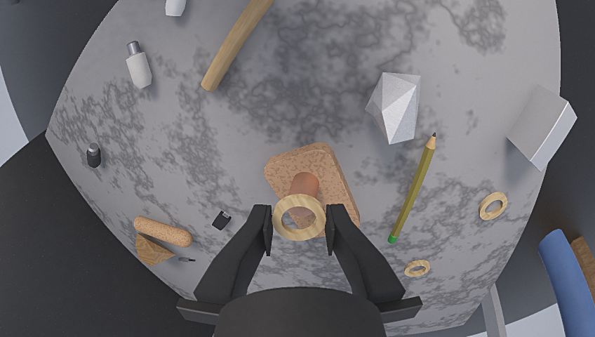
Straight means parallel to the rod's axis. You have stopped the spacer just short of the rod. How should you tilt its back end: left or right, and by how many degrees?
Left, 9°
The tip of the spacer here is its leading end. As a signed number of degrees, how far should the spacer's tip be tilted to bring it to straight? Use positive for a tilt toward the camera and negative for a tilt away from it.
+13°
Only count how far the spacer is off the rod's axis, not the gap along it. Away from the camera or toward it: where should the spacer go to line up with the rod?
Away from it
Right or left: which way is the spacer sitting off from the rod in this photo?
right
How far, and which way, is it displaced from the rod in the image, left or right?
1.3 mm right
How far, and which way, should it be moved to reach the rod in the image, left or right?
1.3 mm left
